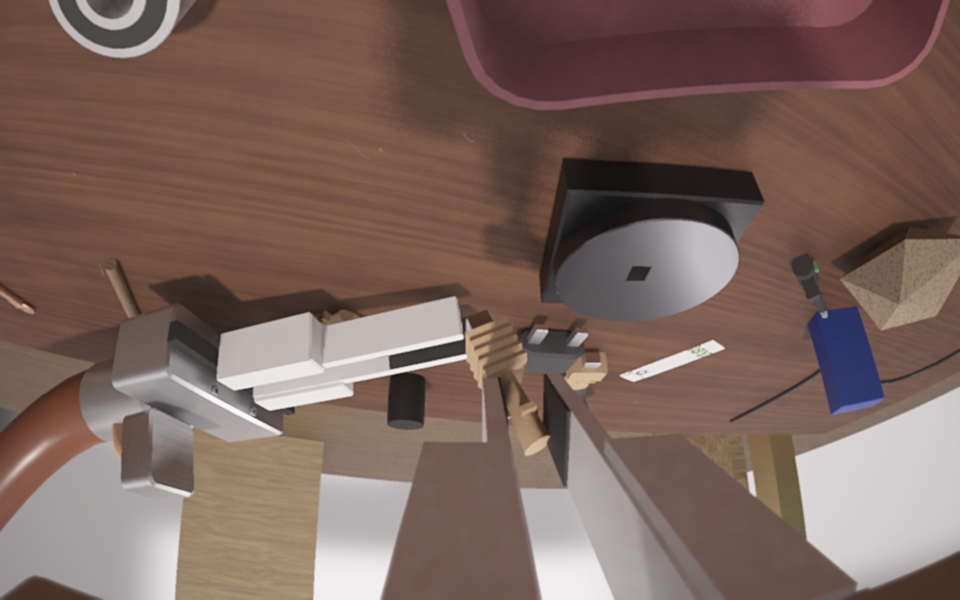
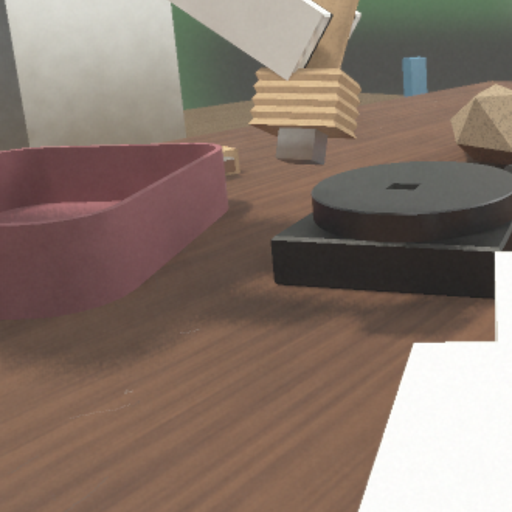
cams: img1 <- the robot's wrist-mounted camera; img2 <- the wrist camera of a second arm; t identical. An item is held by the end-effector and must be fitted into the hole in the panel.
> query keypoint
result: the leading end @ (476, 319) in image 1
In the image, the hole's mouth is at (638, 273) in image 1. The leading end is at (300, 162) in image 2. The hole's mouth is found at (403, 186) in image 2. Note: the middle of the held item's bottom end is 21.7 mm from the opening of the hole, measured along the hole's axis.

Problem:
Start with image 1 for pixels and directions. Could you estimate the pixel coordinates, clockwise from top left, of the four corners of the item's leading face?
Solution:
(466, 316), (486, 309), (485, 322), (466, 329)
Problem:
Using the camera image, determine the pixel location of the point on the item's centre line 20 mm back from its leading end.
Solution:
(502, 373)
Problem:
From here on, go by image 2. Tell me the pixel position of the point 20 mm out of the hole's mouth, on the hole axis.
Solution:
(400, 128)
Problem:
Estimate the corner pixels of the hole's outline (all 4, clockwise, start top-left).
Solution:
(385, 188), (393, 183), (421, 184), (414, 189)
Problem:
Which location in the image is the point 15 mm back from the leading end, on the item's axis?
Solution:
(307, 103)
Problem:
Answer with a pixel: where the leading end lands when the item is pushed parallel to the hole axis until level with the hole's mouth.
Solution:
(306, 244)
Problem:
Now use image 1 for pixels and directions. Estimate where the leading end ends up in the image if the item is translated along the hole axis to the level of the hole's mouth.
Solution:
(476, 263)
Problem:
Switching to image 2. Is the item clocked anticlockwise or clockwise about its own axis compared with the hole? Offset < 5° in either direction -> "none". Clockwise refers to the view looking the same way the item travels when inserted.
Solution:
none
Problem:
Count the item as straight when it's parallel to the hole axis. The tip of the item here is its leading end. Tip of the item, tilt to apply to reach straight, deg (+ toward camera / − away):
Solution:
-21°
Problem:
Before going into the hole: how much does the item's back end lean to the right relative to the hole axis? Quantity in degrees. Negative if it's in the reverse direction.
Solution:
9
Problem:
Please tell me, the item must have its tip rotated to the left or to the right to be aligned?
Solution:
To the right.
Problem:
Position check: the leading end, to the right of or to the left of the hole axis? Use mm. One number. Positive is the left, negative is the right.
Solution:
28.6
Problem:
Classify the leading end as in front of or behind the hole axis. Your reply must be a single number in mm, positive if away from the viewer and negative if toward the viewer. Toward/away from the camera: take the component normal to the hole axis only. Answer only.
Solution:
-52.3
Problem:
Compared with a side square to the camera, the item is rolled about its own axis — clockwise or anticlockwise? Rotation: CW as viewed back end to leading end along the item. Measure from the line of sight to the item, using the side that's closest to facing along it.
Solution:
Clockwise
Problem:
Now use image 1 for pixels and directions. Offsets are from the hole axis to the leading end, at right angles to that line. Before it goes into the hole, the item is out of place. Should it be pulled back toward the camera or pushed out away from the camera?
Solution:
Pushed out
